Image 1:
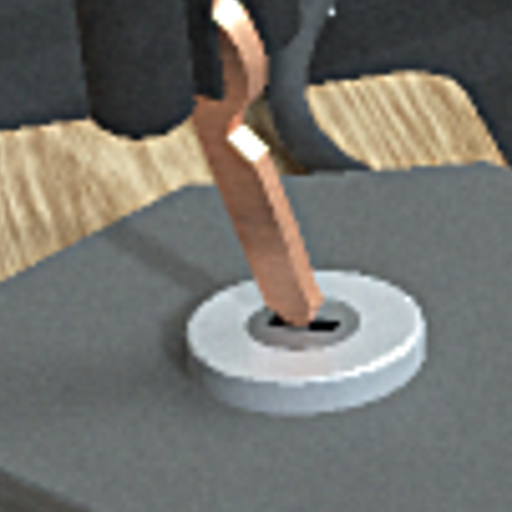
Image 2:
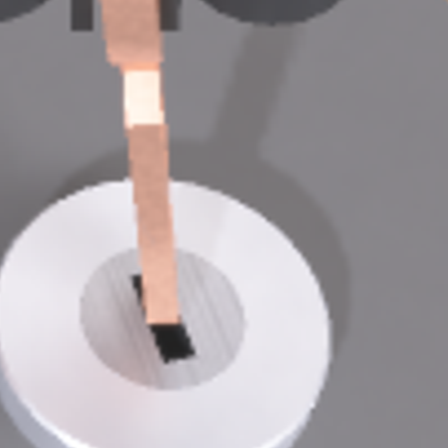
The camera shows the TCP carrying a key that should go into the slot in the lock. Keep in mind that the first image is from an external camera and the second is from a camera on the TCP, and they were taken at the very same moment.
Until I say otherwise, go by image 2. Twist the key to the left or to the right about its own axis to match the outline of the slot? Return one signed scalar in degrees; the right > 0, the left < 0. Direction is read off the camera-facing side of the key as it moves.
19
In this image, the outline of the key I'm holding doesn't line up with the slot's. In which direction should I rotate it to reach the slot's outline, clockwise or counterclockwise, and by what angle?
Counterclockwise, 19°.
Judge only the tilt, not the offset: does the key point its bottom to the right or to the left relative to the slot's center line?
right
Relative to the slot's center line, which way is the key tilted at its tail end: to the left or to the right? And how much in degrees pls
14 degrees left
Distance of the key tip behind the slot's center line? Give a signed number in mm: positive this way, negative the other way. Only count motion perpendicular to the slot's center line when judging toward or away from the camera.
-0.1
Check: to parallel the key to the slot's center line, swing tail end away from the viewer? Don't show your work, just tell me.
no
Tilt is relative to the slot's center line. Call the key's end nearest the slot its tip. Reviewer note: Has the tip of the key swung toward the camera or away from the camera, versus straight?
The tip has swung 7° toward the camera.
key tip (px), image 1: [303, 319]
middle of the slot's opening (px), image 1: [303, 323]
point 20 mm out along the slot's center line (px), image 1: [293, 184]
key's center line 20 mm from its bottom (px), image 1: [252, 190]
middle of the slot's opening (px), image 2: [162, 315]
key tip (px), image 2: [163, 312]
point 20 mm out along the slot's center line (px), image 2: [200, 184]
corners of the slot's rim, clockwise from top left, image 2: [129, 276], [162, 269], [197, 356], [163, 364]
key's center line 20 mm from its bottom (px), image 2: [148, 145]
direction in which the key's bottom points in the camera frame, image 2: [0.08, 0.72, 0.69]
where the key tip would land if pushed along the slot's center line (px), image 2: [162, 316]
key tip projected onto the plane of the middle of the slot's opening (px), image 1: [303, 323]
